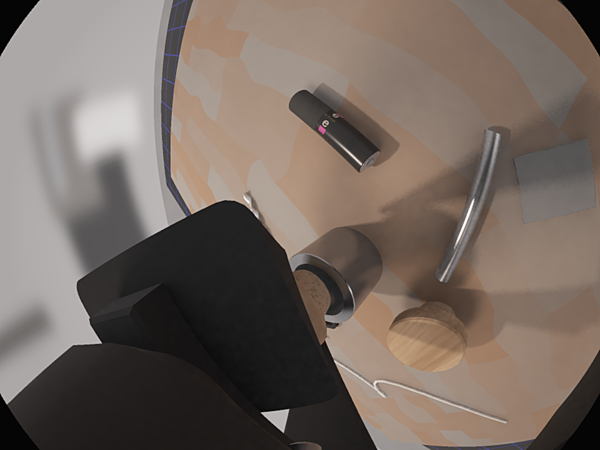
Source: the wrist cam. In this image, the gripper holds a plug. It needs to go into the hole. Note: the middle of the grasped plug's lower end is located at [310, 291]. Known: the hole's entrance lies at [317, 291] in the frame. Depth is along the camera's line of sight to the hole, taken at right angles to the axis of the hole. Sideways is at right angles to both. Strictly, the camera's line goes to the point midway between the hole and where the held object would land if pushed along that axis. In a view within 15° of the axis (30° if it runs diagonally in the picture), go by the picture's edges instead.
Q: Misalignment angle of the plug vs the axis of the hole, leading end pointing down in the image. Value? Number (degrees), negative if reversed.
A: +3
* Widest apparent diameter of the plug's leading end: 48 px
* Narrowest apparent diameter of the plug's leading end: 28 px
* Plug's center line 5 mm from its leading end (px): [304, 296]
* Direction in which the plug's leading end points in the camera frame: [0.68, -0.32, 0.66]
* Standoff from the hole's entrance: 4 mm
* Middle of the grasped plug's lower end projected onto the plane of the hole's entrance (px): [315, 286]
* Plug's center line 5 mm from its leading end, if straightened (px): [304, 296]
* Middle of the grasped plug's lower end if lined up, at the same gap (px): [312, 295]
